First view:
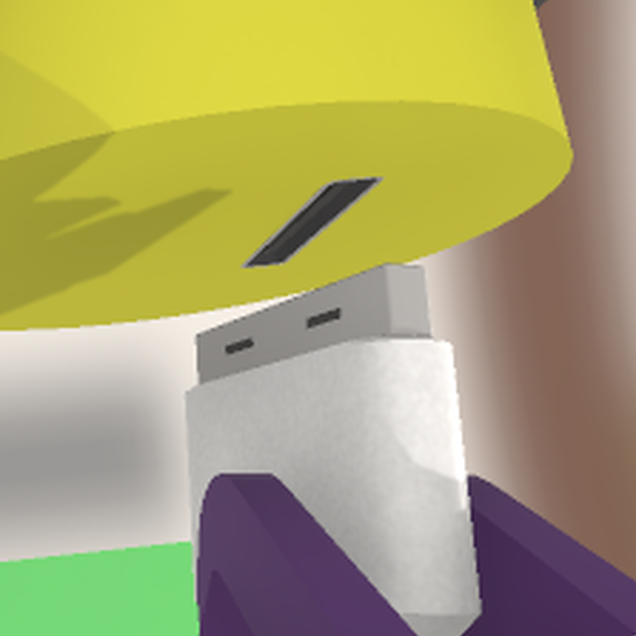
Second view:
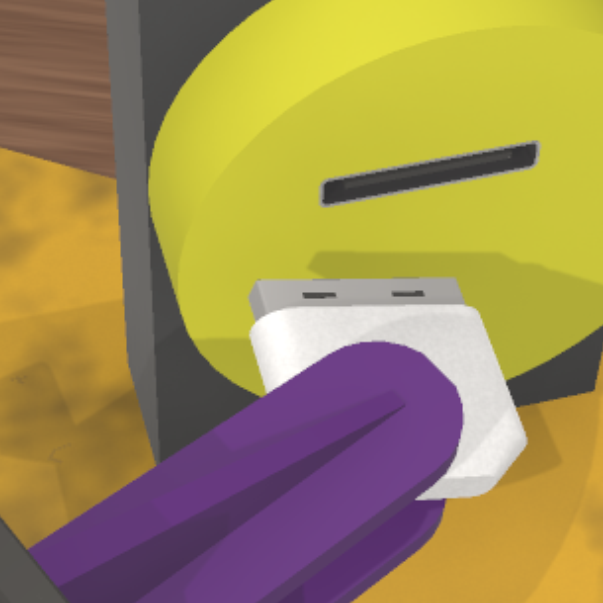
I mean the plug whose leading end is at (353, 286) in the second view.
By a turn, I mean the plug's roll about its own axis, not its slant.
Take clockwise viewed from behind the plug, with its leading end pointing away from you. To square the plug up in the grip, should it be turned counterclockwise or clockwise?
counterclockwise

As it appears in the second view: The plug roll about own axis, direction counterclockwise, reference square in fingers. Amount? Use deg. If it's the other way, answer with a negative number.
-17
